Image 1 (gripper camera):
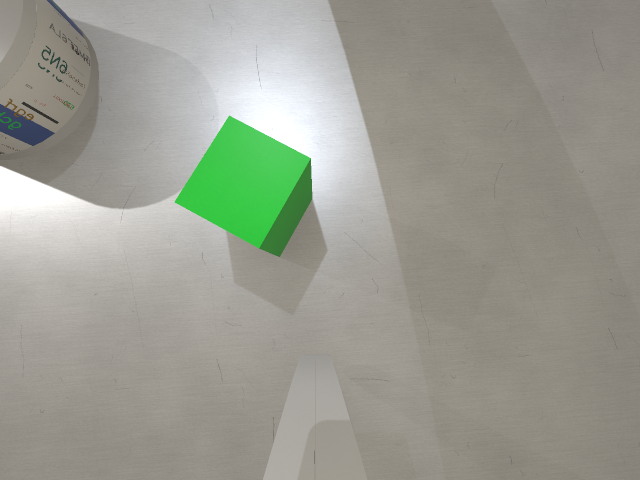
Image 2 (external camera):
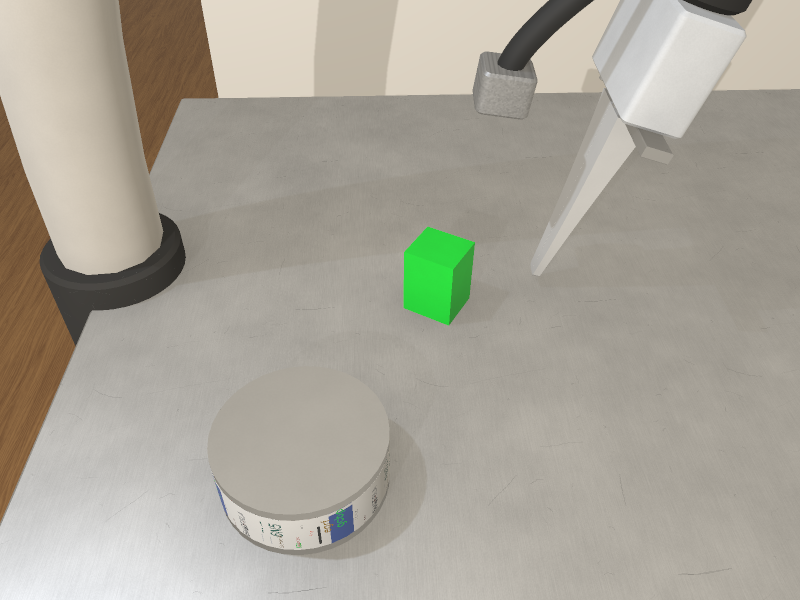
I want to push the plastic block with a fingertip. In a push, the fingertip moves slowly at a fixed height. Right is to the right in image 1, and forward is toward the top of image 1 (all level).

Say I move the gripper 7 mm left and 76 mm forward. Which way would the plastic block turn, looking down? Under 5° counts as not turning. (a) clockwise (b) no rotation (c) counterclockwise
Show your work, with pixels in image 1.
The push goes from [315, 358] to [301, 183].
In image 1, it goes mostly up.
The center of mass is at [259, 200]. Projected to the push's height, it's at [265, 208].
The push's line passes right of the center of mass.
Pushing up, right of the center of mass, turns it counterclockwise.
Answer: c

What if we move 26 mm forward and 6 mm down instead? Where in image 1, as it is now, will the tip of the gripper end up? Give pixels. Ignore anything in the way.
[315, 294]

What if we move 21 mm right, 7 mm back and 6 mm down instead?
[362, 369]

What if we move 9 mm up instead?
[315, 365]
